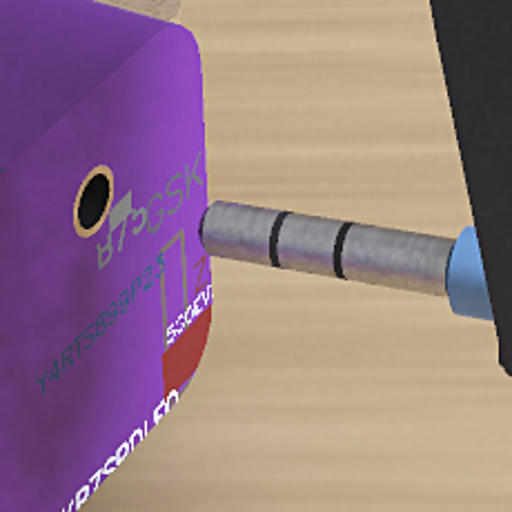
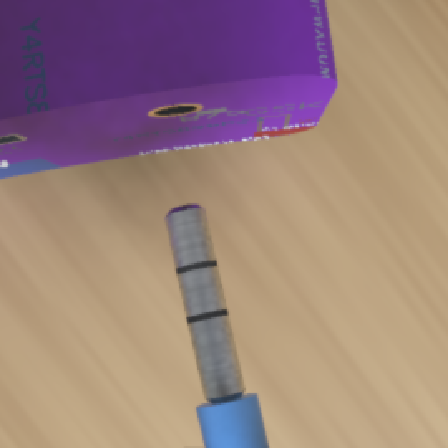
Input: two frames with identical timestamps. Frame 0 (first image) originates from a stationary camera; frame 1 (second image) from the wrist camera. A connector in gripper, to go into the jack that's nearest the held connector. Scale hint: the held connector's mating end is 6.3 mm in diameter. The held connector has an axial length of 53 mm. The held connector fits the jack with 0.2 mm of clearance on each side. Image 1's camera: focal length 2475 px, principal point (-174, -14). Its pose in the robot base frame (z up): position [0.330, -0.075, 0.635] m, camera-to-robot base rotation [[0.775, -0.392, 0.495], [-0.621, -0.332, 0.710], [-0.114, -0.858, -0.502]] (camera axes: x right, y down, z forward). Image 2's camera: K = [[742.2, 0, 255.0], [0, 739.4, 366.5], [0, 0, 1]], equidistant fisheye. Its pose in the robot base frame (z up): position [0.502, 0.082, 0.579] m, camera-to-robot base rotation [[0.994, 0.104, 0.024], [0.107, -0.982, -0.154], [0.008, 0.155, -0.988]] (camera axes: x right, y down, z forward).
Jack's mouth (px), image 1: (93, 201)
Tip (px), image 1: (207, 226)
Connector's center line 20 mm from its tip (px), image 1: (375, 255)
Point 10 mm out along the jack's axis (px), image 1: (167, 226)
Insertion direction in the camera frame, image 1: [-0.78, -0.23, 0.58]
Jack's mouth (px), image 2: (175, 110)
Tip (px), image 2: (183, 207)
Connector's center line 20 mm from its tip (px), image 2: (211, 335)
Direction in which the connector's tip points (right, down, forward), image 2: [-0.22, -0.97, -0.05]
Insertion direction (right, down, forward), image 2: [-0.12, -0.98, -0.16]
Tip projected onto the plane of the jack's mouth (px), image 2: (171, 108)
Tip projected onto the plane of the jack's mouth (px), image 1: (90, 187)

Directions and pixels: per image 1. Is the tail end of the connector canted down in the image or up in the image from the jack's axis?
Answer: Up

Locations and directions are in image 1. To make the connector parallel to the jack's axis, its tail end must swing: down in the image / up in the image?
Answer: Down

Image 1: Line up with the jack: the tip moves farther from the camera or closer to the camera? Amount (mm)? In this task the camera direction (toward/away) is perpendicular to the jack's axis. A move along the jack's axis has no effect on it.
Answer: 1.8 mm farther

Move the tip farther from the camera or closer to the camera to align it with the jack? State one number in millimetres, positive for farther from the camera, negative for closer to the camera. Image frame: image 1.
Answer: 1.8
